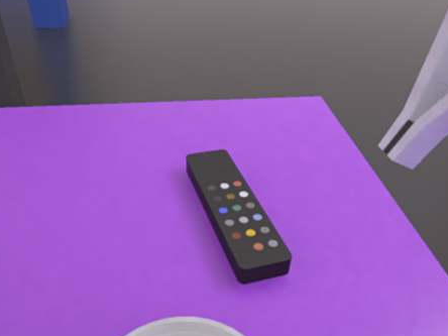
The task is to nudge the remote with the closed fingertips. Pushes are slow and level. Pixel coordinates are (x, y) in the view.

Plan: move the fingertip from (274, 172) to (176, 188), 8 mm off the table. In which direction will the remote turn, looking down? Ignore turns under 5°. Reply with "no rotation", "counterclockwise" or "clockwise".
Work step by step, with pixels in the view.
In the view, it goes mostly left.
The center of mass is at (231, 207).
The push's line passes above the center of mass.
Pushing left, above the center of mass, turns it counterclockwise.
Answer: counterclockwise
